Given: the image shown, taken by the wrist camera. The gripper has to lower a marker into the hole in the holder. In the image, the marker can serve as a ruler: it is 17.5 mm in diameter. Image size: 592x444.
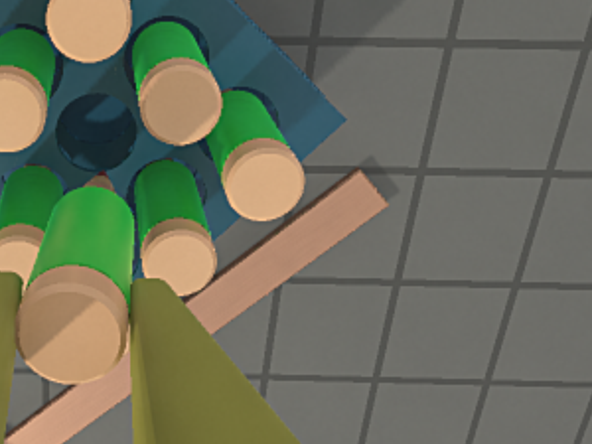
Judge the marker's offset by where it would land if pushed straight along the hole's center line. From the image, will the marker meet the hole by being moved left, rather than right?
Yes
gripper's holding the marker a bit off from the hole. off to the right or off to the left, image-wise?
to the right
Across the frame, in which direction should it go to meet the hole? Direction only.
left
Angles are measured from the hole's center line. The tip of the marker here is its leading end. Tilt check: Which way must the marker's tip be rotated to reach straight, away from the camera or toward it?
The tip must be rotated 4° toward the camera.
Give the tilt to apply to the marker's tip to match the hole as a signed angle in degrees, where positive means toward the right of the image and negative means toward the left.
-4°
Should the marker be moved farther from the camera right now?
No
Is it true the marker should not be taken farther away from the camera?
Yes
